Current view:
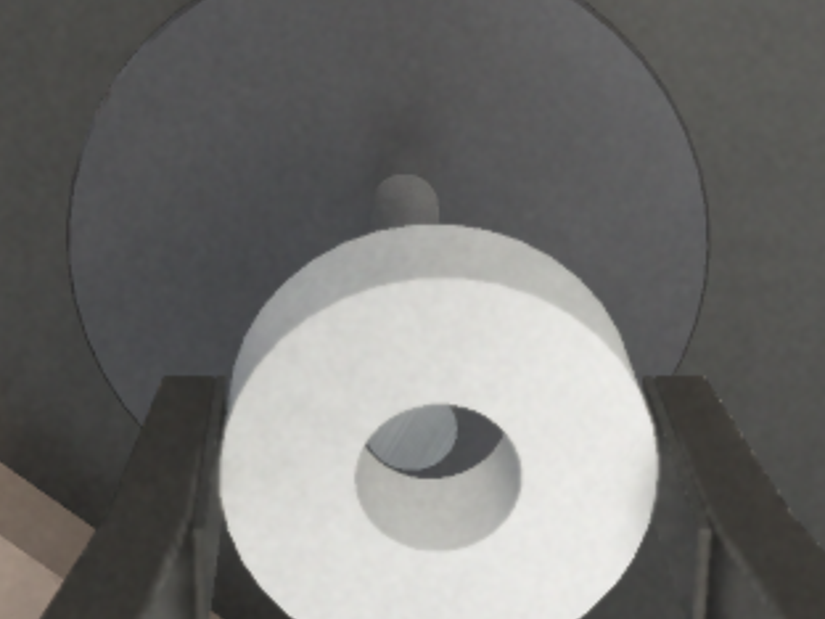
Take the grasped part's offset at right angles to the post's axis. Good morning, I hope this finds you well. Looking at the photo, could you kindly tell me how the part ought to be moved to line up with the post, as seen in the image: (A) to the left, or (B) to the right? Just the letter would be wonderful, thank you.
A

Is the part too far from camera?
No

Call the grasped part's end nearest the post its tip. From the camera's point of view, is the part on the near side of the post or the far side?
The near side.

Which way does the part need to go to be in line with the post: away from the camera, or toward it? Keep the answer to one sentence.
It needs to go away from the camera.
